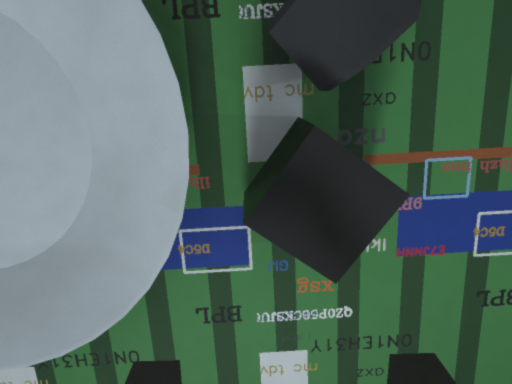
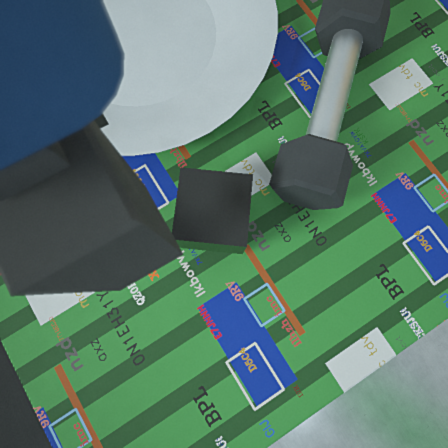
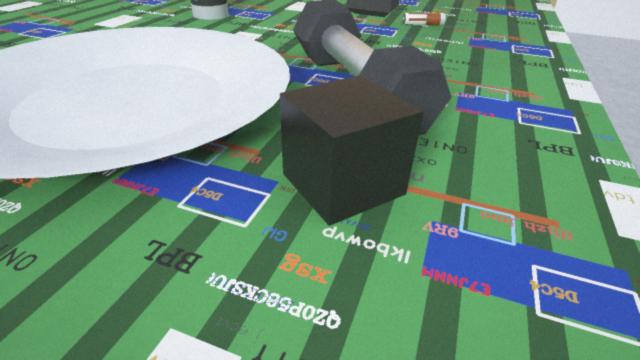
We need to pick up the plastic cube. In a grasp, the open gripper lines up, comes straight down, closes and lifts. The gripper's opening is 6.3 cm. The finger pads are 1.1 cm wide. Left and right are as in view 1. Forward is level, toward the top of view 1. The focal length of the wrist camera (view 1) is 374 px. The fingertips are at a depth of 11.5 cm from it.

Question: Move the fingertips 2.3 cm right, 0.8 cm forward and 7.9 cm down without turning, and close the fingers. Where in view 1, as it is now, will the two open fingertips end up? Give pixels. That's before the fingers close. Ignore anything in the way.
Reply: [252, 244] and [375, 241]

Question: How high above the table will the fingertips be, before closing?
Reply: 1.9 cm

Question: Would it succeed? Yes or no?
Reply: No

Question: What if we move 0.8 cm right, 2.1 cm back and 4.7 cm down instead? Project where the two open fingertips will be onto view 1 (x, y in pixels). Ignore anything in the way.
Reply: [220, 332] and [361, 328]
